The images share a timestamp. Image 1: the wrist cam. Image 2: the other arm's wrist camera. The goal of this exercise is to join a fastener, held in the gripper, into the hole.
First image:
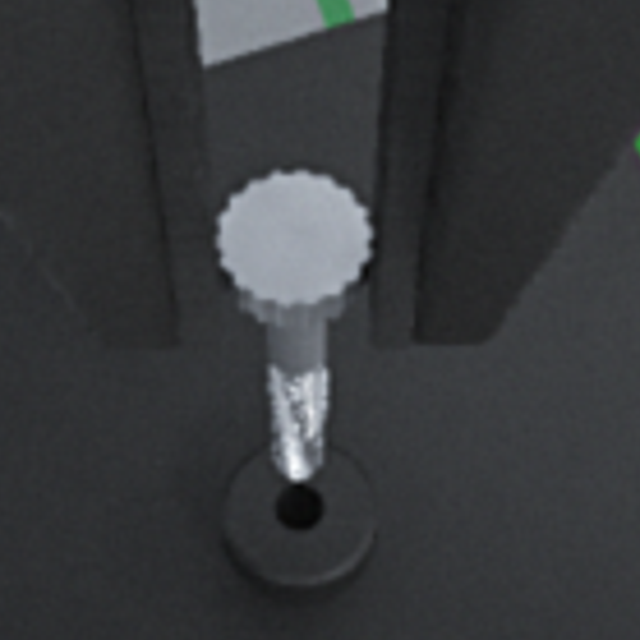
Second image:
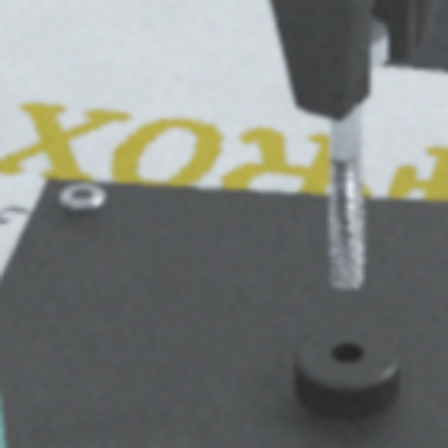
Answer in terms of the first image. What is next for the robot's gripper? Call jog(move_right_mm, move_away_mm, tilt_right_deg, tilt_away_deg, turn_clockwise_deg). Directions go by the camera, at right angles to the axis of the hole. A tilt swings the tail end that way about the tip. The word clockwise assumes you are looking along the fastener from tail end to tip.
jog(0.0, 0.0, 0, 0, 0)
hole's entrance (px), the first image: [299, 507]
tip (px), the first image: [298, 456]
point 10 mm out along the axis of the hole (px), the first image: [298, 446]
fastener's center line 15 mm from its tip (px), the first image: [296, 343]
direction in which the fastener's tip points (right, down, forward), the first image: [0.00, 0.49, 0.87]
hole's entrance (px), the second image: [347, 353]
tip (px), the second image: [346, 281]
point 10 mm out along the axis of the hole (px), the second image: [347, 266]
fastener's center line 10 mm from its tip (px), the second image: [346, 190]
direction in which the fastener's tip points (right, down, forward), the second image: [0.00, 0.82, 0.57]
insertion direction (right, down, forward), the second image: [0.00, 0.82, 0.57]
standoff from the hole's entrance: 8.3 mm
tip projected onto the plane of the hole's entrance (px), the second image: [346, 353]
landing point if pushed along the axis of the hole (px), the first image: [299, 507]
